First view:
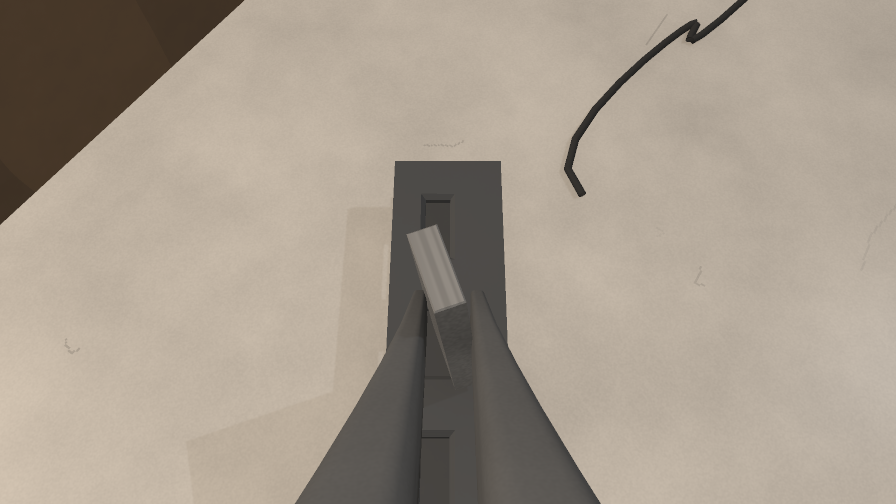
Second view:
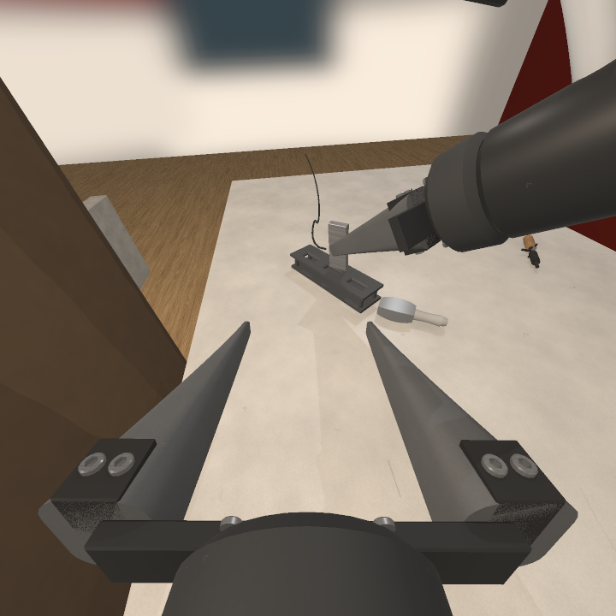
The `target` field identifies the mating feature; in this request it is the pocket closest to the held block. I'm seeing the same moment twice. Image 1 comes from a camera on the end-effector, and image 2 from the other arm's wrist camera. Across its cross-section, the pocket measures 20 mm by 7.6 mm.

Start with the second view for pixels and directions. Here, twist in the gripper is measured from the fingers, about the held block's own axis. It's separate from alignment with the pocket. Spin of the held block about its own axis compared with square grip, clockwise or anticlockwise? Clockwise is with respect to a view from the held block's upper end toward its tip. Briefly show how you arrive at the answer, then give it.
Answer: Across its tip, its midline runs from x=331, y=265 to x=346, y=269
Square in the fingers, that would run from x=332, y=263 to x=345, y=270
So it's rolled about 18° anticlockwise
Answer: anticlockwise

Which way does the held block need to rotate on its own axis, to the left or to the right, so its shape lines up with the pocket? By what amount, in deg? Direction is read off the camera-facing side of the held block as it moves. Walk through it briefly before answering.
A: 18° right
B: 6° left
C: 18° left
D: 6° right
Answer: Across its tip, its midline runs from x=331, y=265 to x=346, y=269
Matched to the pocket, that would run from x=332, y=263 to x=345, y=270
So it's rolled about 18° to the right
Answer: C

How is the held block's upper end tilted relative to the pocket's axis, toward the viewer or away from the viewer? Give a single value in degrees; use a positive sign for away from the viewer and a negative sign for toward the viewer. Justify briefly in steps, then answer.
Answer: If it were straight, the held block would be seen about 56° from end-on
It's seen about 52° from end-on
Its upper end leans 56 - 52 = 4° toward the viewer, so its tip points away from the viewer
Answer: -4

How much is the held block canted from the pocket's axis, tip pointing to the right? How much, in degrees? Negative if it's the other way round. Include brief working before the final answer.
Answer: Tip at x=338, y=267
50 mm back along its center line: x=338, y=226
If it were straight, that would be at x=341, y=224
The difference has a component of 3.0 px to the left
At about 1.03 px/mm, that's 3.0 / 1.03 = 2.9 mm
Its upper end leans asin(2.9 / 50) = 3° that way, so its tip points to the right
Answer: 3
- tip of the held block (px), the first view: x=456, y=354
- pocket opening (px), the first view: x=436, y=339
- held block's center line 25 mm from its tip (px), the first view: x=447, y=319
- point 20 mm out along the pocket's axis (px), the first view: x=435, y=311
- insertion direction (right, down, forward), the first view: [0.00, 0.47, 0.88]
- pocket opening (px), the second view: x=332, y=269
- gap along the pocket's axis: 2.8 mm
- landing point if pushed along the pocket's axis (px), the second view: x=338, y=269
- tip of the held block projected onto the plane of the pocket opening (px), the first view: x=456, y=357

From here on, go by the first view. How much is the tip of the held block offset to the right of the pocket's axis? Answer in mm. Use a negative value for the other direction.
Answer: 5.4

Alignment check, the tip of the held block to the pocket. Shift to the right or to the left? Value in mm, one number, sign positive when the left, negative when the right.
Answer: 5.4
